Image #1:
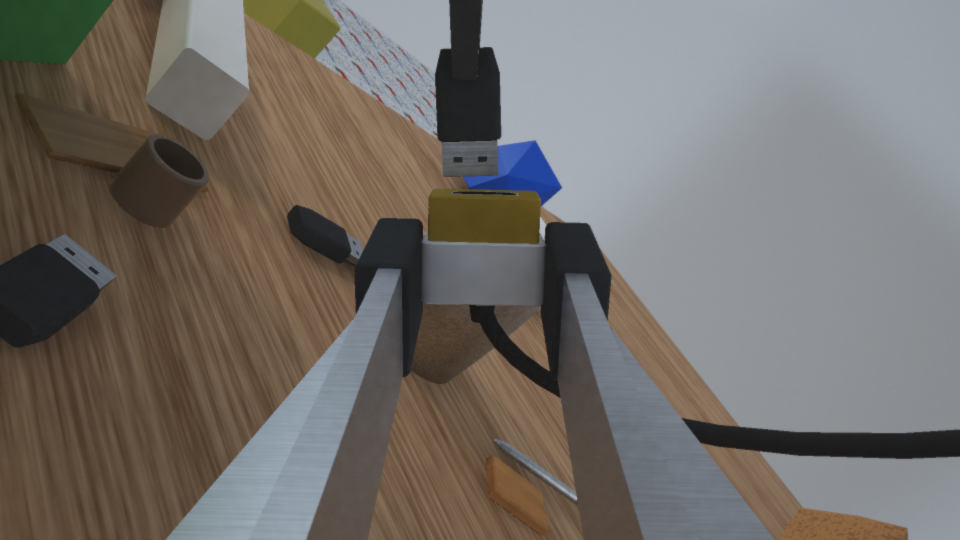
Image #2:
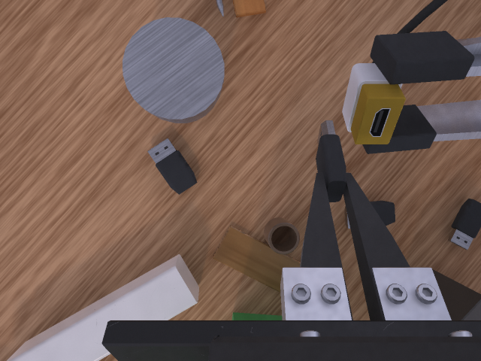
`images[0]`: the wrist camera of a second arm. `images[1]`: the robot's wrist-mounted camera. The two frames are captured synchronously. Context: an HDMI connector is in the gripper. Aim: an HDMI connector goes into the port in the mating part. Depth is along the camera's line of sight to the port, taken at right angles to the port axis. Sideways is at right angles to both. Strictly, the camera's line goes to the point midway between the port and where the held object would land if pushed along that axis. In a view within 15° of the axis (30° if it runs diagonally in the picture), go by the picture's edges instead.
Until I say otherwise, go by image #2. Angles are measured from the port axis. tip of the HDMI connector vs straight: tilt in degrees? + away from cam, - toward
-3°
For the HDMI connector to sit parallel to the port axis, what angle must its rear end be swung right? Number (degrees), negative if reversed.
1
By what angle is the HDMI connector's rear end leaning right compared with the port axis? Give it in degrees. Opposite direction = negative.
-1
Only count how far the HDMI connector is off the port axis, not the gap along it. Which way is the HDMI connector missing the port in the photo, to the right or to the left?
It's missing it to the left.
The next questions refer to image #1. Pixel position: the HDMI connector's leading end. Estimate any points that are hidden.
(470, 175)
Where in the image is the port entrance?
(484, 193)
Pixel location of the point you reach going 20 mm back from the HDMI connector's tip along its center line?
(468, 95)
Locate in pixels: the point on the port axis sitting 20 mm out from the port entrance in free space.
(487, 103)
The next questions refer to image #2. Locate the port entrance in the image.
(379, 123)
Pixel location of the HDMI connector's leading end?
(324, 132)
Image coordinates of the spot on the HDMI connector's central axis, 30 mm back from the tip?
(334, 189)
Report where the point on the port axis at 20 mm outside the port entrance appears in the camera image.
(392, 156)
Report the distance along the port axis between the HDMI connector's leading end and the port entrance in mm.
1.7 mm
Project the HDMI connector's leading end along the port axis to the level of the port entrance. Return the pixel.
(323, 129)
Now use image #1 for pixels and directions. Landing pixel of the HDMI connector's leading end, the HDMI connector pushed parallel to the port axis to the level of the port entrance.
(470, 182)
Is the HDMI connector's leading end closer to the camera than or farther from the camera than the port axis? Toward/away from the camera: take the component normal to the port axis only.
Farther
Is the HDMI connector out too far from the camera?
Yes
